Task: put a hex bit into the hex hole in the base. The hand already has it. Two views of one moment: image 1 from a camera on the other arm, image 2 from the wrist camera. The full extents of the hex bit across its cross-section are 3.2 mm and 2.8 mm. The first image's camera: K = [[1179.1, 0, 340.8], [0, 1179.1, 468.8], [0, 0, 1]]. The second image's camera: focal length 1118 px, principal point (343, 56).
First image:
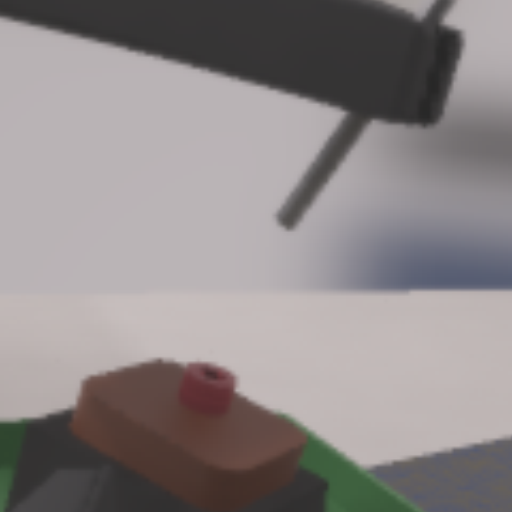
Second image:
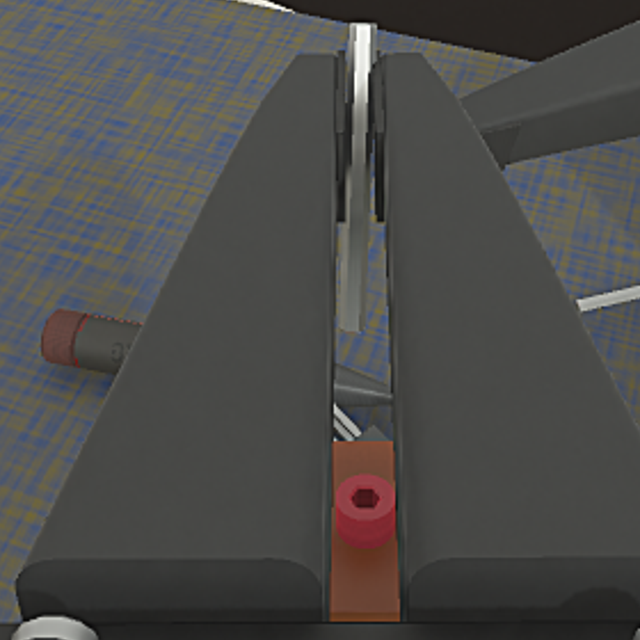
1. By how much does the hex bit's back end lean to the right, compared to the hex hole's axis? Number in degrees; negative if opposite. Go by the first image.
15
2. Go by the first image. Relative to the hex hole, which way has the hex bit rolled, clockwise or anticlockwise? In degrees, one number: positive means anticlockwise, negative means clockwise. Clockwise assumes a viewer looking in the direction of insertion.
0
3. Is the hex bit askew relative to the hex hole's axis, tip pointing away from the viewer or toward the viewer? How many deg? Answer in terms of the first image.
11° away
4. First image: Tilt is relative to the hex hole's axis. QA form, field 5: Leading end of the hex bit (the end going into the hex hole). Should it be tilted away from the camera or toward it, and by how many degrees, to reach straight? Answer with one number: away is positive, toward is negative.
-11°
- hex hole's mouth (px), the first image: (212, 373)
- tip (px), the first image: (284, 223)
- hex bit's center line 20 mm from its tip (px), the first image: (368, 103)
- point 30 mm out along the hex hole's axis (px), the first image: (276, 172)
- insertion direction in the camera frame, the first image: [-0.33, 0.86, 0.40]
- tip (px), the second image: (351, 329)
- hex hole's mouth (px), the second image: (365, 496)
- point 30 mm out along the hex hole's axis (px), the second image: (363, 301)
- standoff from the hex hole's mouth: 23.9 mm
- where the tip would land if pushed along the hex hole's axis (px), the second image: (354, 480)
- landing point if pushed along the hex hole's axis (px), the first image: (232, 380)
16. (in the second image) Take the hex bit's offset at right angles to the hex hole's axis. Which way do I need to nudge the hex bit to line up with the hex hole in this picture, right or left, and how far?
Right, 1.4 mm
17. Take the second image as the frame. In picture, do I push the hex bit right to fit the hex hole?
Yes
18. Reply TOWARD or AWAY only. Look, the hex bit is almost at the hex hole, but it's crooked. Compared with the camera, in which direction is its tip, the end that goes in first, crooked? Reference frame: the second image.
TOWARD
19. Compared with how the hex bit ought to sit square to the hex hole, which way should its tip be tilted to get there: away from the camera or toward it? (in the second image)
Away from the camera
